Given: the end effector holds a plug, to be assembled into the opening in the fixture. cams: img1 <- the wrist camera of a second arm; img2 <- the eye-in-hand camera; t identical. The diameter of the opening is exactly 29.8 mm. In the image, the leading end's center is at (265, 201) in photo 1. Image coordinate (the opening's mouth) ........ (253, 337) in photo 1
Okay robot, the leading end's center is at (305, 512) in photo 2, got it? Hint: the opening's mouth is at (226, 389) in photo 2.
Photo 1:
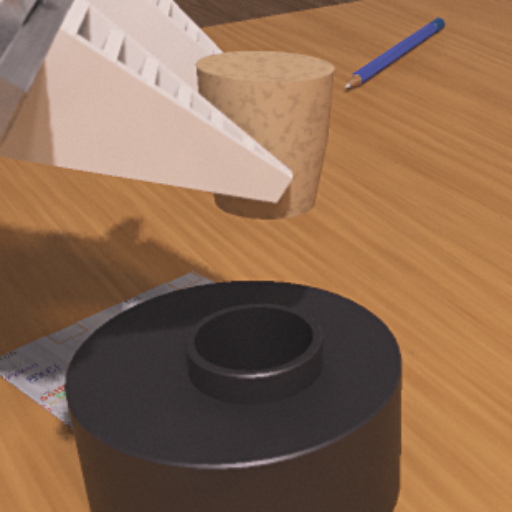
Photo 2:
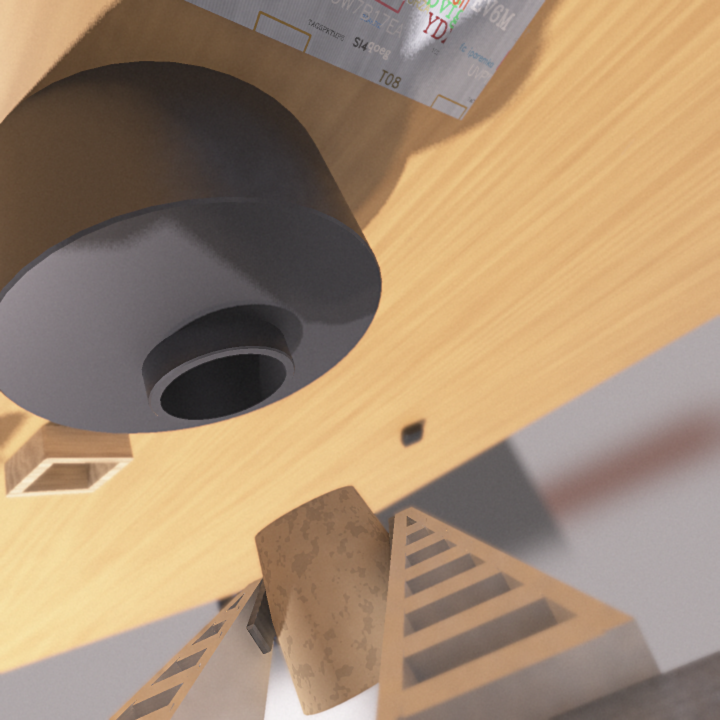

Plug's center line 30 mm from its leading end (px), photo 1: (265, 74)
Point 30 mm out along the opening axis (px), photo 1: (244, 228)
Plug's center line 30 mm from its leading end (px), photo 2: (370, 654)
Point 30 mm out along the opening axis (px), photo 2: (263, 509)
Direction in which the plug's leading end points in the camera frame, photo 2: [-0.47, -0.81, 0.36]
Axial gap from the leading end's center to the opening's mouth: 3.34 cm
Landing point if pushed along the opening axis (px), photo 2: (261, 382)
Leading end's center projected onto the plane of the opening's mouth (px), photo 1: (273, 321)

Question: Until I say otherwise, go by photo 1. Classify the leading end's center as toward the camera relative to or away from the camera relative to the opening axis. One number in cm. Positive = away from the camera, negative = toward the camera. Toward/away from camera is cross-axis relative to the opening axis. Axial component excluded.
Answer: 0.68

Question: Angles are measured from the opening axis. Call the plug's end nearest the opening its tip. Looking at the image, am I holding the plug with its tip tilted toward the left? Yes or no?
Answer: Yes

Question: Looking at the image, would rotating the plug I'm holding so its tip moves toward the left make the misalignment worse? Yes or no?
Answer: Yes

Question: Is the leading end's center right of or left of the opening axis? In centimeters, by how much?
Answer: Right, 0.52 cm

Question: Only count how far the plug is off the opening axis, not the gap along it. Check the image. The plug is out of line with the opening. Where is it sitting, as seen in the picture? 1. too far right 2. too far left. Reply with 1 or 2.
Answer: 1

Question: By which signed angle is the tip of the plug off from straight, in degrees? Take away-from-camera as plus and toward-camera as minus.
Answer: -4°

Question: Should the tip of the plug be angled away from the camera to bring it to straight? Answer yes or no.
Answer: yes

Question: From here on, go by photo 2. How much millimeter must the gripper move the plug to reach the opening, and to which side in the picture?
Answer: 8.3 mm to the left

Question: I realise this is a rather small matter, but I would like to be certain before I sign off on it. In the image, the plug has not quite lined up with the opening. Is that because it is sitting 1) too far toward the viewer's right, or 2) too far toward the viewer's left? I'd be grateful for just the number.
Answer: 1

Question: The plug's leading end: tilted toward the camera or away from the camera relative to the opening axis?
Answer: Toward
